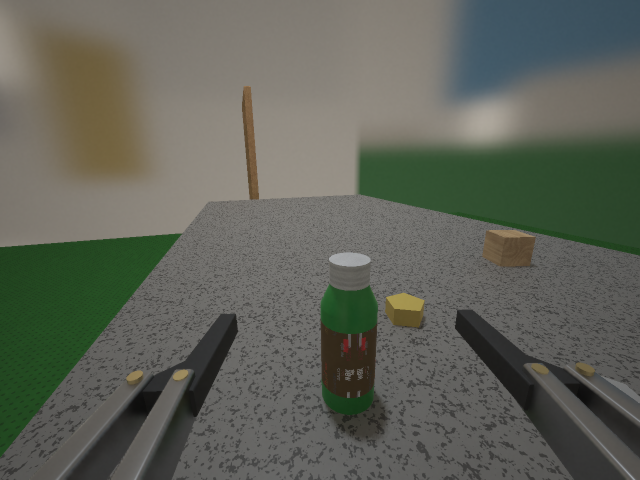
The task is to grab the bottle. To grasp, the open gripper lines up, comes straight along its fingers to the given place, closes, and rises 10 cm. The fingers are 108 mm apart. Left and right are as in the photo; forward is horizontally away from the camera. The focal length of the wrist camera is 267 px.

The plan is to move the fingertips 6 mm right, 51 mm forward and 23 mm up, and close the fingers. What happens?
The fingers miss it, and close on air.

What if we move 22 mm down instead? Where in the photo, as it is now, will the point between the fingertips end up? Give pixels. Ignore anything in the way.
(346, 358)

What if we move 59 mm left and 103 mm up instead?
(198, 91)
